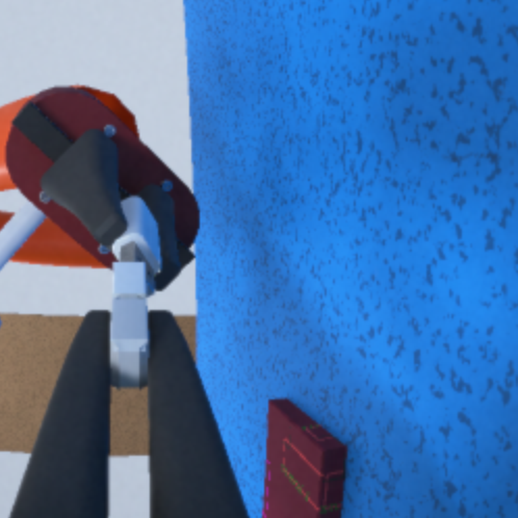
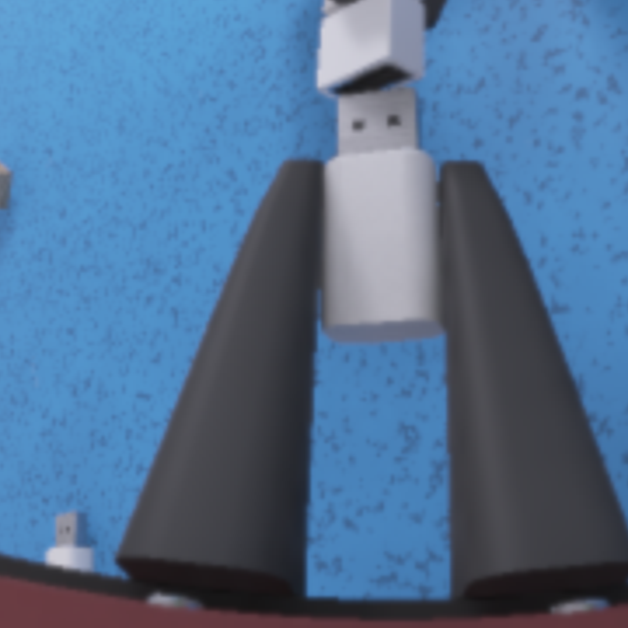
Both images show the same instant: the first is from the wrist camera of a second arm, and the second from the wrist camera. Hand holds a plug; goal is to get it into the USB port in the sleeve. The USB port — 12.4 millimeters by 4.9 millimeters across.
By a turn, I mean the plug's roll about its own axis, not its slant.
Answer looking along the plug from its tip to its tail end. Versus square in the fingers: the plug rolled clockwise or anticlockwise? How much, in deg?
clockwise, 14°
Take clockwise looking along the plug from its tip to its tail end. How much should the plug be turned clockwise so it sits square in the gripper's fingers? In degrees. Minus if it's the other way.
-14
